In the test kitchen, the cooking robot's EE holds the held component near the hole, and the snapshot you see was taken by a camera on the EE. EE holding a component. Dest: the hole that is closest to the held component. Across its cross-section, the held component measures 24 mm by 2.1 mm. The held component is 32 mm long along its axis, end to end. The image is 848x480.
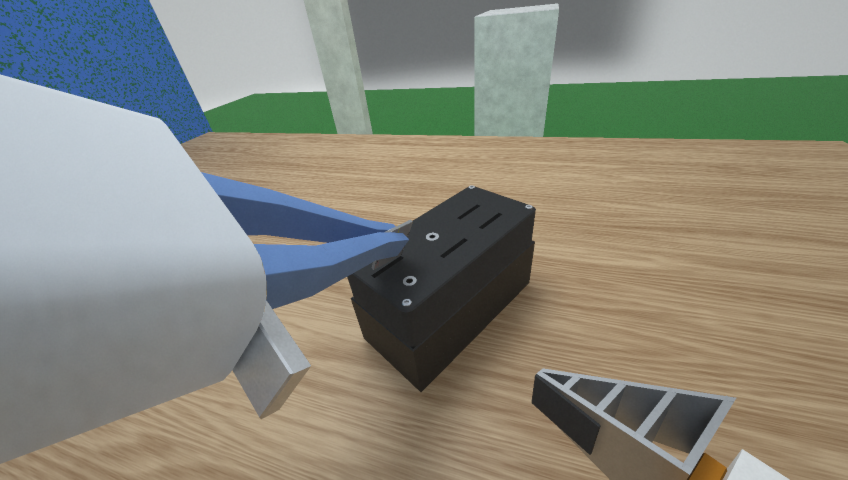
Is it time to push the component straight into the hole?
Not yet. Tilt the component's top 18° to the left and 15° away from the viewer, pivoting on its leading end. Then guide it straight in.

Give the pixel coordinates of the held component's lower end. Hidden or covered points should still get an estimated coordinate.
(387, 261)

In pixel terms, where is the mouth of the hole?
(388, 266)

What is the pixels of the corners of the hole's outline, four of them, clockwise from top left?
(371, 275), (400, 255), (404, 257), (374, 278)

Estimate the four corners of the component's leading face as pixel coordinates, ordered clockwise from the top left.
(371, 268), (399, 252), (401, 254), (373, 270)

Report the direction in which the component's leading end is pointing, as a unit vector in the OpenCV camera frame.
[-0.26, 0.66, 0.71]

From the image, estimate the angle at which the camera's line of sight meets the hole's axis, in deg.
50

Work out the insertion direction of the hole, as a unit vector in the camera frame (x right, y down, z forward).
[0.09, 0.80, 0.59]

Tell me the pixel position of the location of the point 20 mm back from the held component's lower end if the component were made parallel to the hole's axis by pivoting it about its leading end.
(381, 236)

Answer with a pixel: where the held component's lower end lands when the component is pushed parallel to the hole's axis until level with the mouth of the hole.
(388, 267)
